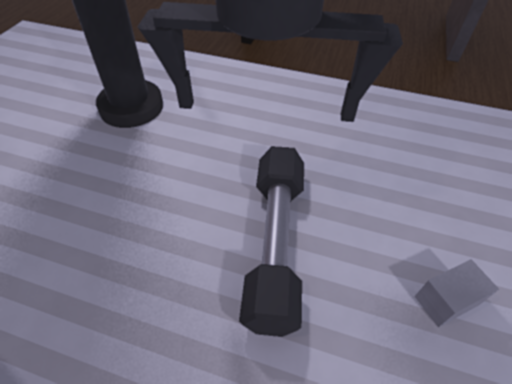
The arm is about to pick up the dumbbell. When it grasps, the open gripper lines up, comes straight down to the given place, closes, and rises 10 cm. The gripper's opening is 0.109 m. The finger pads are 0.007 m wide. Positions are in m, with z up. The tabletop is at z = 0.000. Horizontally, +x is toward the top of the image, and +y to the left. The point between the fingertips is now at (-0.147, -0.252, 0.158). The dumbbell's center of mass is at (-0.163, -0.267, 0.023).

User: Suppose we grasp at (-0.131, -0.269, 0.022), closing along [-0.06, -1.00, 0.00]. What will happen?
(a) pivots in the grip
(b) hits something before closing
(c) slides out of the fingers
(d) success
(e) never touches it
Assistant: a
